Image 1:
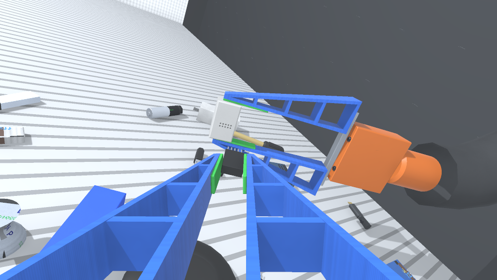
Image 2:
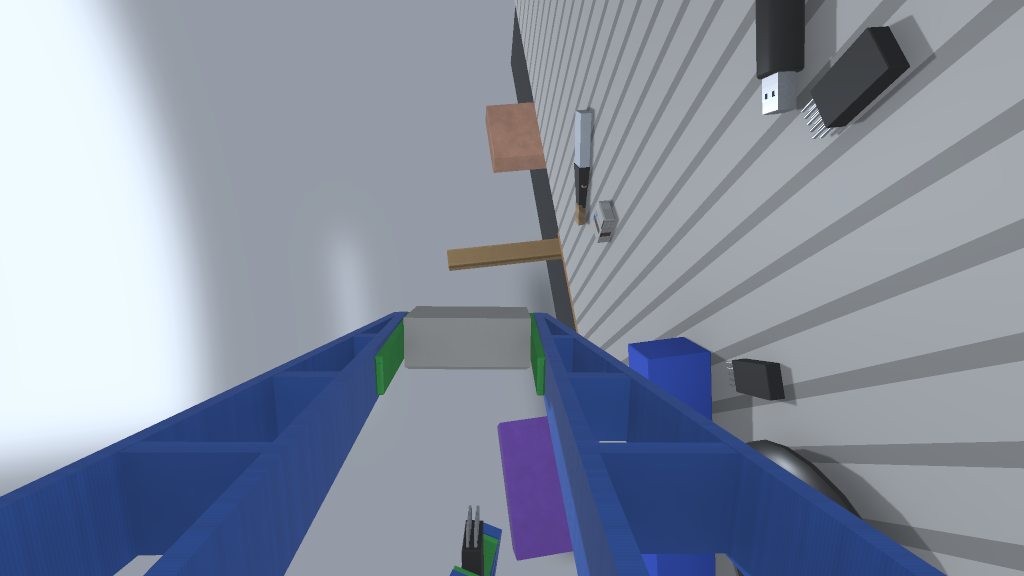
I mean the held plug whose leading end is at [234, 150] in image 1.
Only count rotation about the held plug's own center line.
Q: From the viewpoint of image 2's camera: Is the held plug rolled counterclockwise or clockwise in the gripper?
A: Counterclockwise
